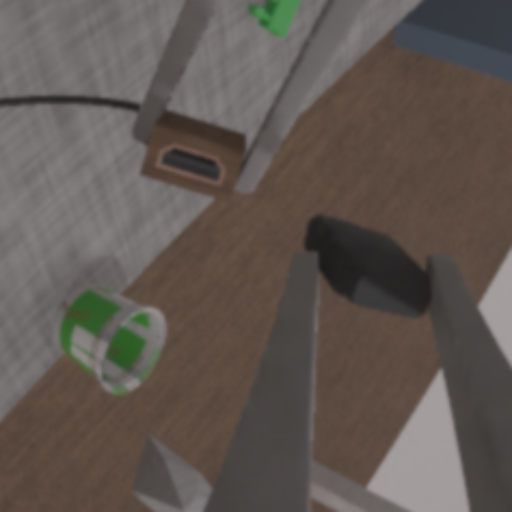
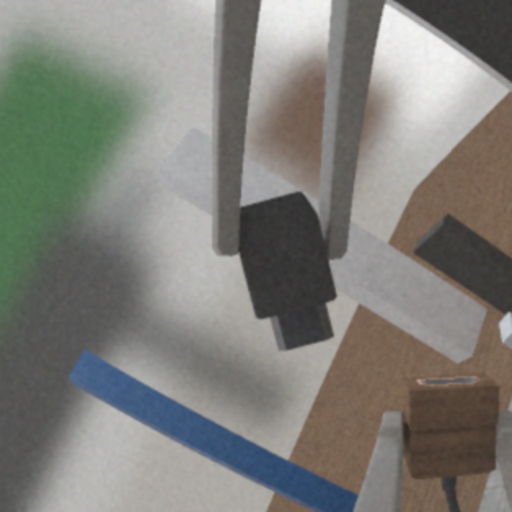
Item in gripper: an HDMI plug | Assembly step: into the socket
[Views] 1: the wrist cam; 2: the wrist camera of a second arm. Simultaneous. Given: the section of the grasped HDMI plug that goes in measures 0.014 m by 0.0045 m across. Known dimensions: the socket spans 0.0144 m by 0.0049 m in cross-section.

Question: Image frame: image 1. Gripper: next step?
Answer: Swing the HDMI plug's rear end 10.7° to the left and 3.9° toward the top of the picture, pivoting on its leading end. Shift the HDMI plug 32.4 mm to the left and 13.3 mm toward the top of the picture. Then guide it straight in.
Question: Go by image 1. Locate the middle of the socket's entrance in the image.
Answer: (192, 163)
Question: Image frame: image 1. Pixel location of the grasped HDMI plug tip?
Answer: (336, 227)
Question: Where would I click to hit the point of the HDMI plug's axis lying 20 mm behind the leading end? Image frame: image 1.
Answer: (365, 262)
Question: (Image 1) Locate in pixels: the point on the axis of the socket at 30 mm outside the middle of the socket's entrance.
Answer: (180, 197)
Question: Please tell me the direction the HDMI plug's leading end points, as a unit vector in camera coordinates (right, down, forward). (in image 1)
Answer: [-0.29, -0.36, 0.89]
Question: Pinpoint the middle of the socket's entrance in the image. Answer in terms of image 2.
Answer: (449, 381)
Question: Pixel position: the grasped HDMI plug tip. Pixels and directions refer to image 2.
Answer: (306, 344)
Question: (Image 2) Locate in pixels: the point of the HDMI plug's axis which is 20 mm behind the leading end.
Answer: (285, 264)
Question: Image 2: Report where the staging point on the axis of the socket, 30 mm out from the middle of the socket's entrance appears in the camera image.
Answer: (449, 260)
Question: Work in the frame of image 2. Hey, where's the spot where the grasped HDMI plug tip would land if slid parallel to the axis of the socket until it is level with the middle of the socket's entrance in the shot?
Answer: (309, 387)
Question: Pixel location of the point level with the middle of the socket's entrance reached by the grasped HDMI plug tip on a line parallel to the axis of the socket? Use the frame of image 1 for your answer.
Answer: (331, 213)
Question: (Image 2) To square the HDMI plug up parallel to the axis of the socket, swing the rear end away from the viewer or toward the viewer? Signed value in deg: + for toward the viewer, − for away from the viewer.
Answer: -0.9
